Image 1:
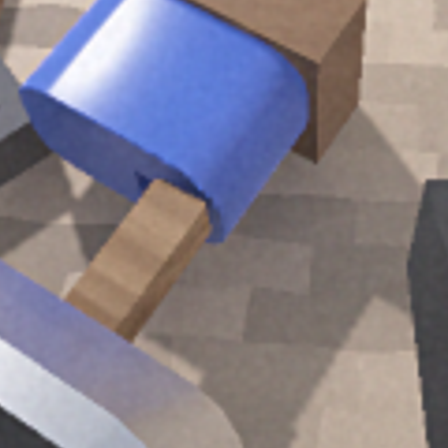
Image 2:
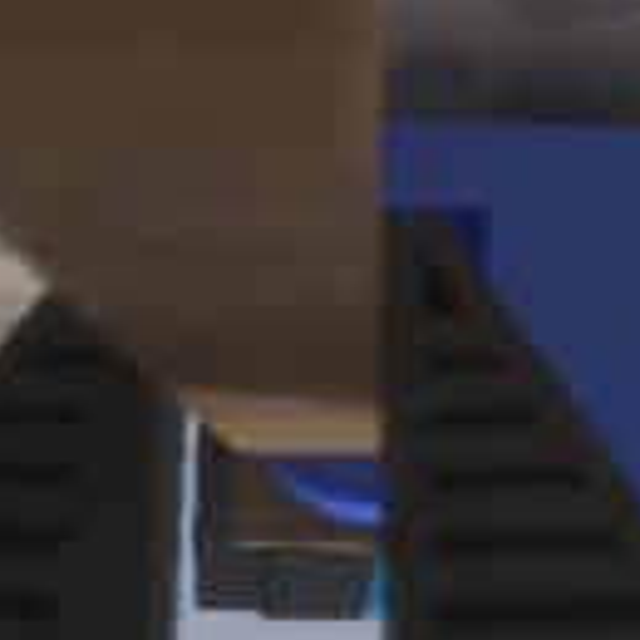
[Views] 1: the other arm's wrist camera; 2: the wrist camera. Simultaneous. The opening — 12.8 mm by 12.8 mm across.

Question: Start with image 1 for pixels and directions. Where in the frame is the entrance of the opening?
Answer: [160, 196]
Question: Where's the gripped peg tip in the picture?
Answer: [186, 201]
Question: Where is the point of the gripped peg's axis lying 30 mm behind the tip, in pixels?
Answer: [100, 319]
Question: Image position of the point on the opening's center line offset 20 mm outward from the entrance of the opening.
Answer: [106, 268]
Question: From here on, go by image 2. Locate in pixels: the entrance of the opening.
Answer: [417, 276]
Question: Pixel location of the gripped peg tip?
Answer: [310, 381]
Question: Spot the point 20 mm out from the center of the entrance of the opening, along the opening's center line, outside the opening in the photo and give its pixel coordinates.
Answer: [423, 225]
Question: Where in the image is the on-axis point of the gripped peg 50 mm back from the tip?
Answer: [265, 266]
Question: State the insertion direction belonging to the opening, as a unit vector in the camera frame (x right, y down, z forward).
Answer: [-0.04, 0.28, 0.96]
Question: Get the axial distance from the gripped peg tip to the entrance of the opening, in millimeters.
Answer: 1.4 mm
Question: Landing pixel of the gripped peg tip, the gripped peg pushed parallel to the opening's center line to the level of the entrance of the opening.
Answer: [310, 383]
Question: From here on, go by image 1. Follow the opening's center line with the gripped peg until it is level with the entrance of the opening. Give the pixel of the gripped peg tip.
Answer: [190, 196]
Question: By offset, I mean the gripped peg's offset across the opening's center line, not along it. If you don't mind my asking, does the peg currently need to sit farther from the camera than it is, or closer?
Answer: farther
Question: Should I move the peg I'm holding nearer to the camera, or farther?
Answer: I should move it farther.
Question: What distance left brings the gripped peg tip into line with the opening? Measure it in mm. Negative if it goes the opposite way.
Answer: +5.1
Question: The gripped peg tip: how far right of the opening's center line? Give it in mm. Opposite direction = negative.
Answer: +5.1
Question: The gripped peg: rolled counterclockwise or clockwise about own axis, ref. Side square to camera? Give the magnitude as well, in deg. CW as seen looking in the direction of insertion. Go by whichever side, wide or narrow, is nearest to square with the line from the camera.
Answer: Can't tell exactly from this view: probably between 15° counterclockwise and 45° counterclockwise. A closer look or another angle would help.
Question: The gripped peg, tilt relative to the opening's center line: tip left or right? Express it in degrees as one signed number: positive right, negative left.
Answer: 0
